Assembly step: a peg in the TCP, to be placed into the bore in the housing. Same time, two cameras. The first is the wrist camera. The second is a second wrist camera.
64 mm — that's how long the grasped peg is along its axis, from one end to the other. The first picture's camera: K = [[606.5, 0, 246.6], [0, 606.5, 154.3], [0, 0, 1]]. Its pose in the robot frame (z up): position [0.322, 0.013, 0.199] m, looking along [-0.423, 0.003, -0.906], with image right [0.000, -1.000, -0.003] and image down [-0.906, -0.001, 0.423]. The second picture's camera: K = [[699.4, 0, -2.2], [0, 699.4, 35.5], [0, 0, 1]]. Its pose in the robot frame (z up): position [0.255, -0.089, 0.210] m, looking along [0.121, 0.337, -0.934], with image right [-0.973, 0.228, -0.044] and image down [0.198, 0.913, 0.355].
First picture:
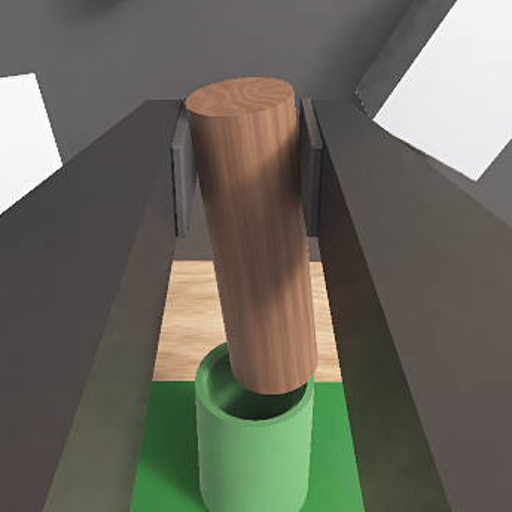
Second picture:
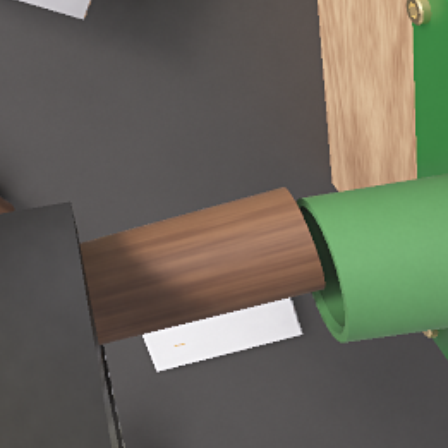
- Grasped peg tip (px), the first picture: (274, 360)
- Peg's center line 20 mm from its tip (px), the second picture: (202, 263)
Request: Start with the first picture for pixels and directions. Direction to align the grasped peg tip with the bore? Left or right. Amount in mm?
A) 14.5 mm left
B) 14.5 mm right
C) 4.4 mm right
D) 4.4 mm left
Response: D
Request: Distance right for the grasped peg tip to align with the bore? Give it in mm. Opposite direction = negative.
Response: -4.4
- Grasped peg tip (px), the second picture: (302, 236)
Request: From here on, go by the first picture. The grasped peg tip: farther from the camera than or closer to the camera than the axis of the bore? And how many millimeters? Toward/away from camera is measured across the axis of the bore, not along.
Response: 4.1 mm farther
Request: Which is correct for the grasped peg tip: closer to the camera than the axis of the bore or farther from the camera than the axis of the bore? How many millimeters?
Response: 4.1 mm farther
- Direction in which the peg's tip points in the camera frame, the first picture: [0.12, 0.90, 0.43]
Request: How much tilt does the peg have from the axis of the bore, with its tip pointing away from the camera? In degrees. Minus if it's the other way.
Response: 1
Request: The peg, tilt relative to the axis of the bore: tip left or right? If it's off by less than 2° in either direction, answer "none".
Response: Right
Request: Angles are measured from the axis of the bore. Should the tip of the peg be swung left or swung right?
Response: It should be swung left.
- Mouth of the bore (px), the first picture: (254, 377)
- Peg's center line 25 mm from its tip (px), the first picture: (262, 270)
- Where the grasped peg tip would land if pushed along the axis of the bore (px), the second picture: (309, 235)
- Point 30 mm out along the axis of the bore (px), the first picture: (255, 266)
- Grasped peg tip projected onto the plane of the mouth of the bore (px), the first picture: (274, 364)
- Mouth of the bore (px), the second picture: (319, 268)
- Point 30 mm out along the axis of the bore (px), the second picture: (163, 292)
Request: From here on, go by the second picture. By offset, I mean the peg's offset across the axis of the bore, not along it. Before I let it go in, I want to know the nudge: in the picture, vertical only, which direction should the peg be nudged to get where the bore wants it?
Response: Down
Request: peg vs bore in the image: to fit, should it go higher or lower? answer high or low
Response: low
